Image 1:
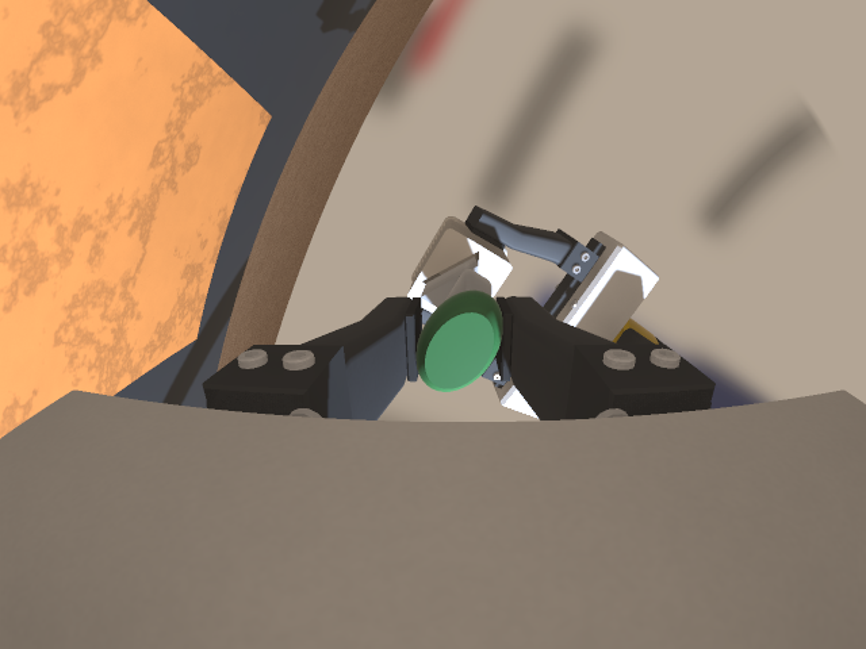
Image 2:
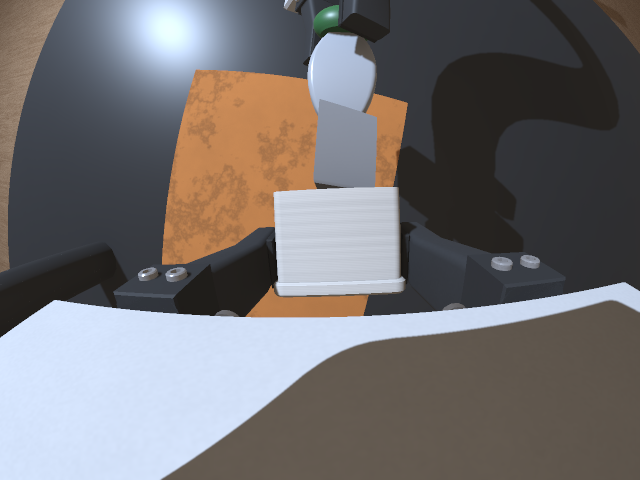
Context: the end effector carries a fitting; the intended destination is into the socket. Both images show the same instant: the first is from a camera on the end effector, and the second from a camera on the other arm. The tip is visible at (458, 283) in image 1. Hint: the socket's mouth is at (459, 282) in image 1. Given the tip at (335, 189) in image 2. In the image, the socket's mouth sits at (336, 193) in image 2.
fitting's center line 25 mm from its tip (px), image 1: (458, 295)
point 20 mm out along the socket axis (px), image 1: (459, 296)
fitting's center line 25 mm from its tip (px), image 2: (339, 126)
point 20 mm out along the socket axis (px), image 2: (333, 141)
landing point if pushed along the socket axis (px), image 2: (335, 193)
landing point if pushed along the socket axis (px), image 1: (458, 282)
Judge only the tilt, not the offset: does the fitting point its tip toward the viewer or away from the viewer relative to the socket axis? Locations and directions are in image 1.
away
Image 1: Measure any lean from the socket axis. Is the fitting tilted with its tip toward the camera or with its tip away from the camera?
It's tilted 7° with its tip away from the camera.
